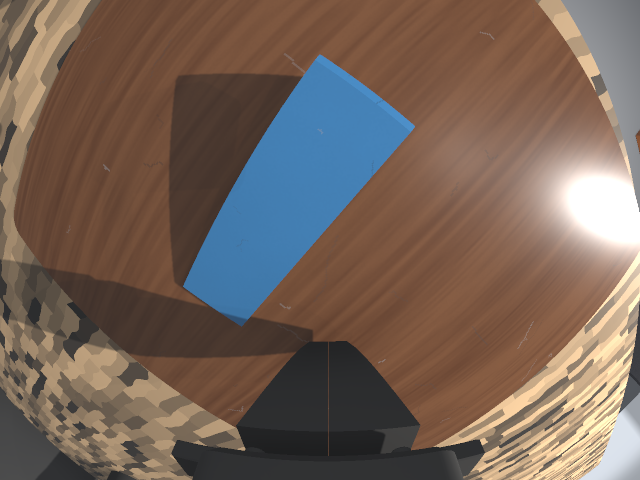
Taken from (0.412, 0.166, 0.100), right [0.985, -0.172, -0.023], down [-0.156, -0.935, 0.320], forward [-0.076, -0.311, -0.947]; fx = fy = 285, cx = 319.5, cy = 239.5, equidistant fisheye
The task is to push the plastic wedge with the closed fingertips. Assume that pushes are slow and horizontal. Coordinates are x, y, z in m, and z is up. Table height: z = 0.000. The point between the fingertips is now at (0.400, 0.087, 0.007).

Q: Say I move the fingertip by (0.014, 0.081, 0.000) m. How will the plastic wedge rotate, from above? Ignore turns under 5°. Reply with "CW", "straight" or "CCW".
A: CCW

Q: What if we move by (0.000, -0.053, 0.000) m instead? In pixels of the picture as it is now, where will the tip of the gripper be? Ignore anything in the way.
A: (343, 420)
